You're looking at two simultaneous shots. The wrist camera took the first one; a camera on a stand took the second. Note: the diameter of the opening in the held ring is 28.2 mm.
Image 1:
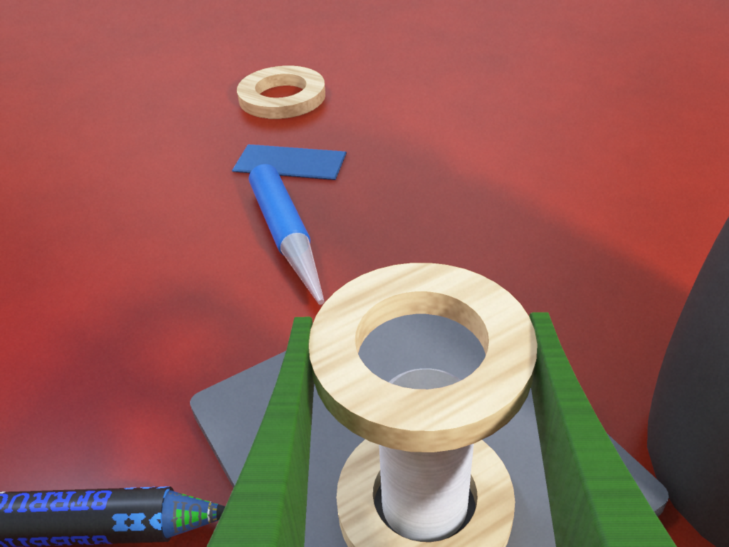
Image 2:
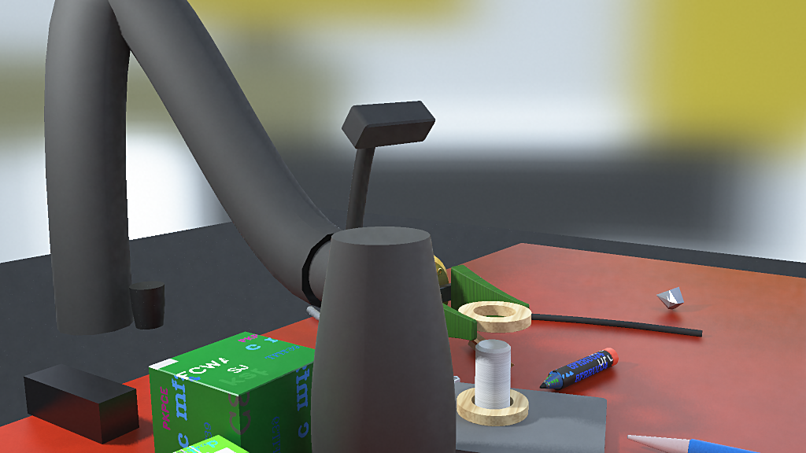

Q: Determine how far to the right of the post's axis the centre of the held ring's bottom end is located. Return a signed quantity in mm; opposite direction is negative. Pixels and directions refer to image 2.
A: 1

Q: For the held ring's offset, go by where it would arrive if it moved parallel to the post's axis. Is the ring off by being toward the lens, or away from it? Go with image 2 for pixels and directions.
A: Away from the lens, 1 mm.

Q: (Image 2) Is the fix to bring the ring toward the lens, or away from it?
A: Toward the lens, 1 mm.

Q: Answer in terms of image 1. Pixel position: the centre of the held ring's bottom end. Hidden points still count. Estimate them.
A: (421, 359)

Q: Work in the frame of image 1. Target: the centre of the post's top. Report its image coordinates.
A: (426, 401)

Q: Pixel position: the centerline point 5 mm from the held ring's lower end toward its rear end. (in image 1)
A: (421, 343)

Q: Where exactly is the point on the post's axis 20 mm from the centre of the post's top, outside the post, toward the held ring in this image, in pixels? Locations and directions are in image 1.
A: (428, 342)

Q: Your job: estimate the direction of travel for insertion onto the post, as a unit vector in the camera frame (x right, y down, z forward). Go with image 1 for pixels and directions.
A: [0.04, 0.75, 0.66]

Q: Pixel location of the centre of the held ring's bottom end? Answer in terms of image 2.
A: (494, 321)

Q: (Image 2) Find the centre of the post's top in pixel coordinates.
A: (493, 344)

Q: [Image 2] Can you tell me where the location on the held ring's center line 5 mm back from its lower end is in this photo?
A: (494, 314)

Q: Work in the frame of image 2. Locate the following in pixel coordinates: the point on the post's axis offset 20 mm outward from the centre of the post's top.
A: (493, 315)

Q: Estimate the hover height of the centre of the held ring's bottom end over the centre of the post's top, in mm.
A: 15

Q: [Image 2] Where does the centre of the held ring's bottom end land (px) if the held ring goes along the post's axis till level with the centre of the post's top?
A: (494, 343)

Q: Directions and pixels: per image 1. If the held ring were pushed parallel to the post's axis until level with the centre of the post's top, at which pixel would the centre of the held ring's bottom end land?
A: (420, 402)
